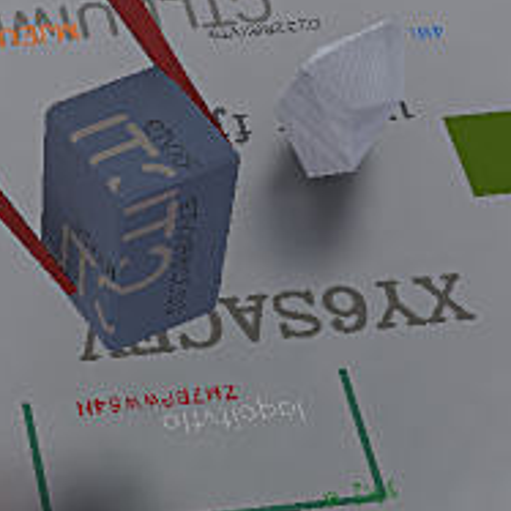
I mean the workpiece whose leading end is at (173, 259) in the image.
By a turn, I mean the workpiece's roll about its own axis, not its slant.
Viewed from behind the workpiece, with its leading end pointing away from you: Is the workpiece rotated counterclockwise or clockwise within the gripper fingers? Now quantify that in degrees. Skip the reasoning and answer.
28 deg counterclockwise
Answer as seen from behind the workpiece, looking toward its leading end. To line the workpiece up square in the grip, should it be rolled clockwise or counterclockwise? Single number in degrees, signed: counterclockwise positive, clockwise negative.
-28
